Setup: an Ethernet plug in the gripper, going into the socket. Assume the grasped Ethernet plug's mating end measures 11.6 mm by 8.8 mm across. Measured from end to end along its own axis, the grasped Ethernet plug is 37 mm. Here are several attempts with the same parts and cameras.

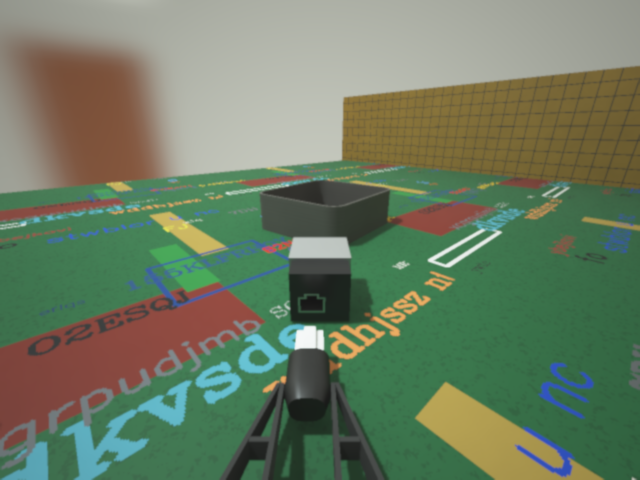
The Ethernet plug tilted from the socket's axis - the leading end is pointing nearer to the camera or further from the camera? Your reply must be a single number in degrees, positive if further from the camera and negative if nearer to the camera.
0
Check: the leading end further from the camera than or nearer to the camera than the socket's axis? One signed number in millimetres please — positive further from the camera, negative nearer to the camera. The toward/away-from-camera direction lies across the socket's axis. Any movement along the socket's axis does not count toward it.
0.0

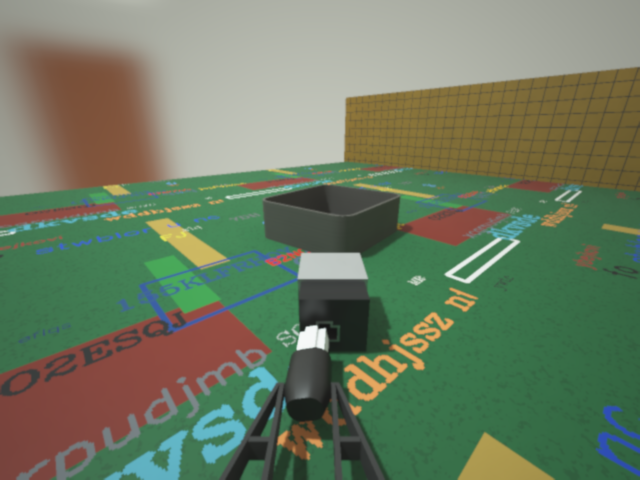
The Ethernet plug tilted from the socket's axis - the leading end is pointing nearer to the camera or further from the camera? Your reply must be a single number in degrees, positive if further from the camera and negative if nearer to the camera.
0
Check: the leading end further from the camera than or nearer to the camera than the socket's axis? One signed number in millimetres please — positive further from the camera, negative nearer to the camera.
-2.6

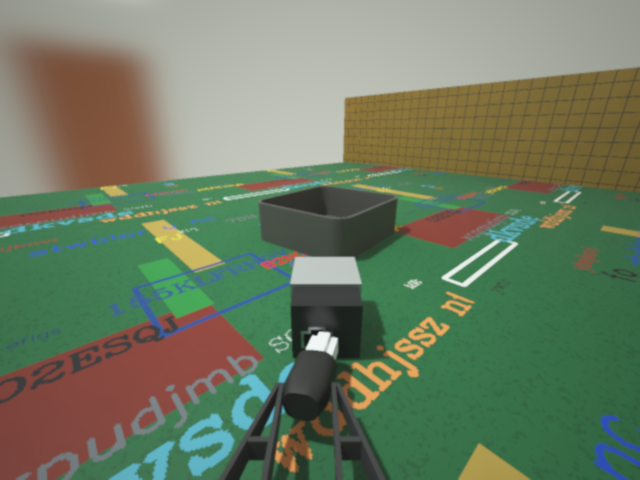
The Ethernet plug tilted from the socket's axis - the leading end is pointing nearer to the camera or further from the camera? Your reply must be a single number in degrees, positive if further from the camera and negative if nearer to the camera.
6
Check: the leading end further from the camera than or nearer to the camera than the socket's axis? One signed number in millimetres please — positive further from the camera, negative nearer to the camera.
-0.7

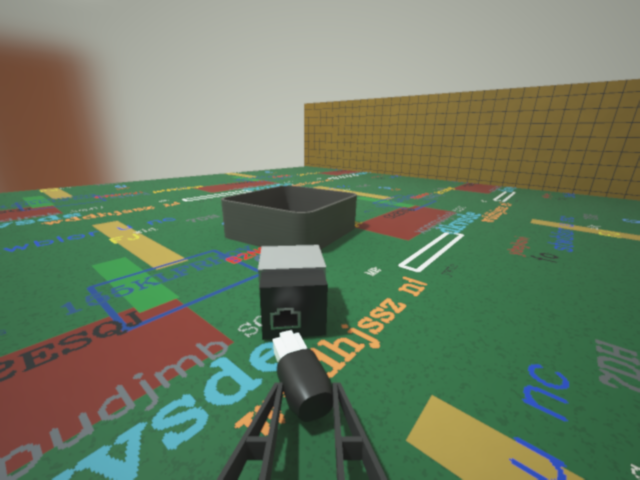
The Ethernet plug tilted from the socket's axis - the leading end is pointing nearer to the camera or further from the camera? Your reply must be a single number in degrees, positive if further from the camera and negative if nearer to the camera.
2
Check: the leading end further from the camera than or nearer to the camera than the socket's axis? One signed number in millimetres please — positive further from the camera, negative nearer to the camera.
2.2
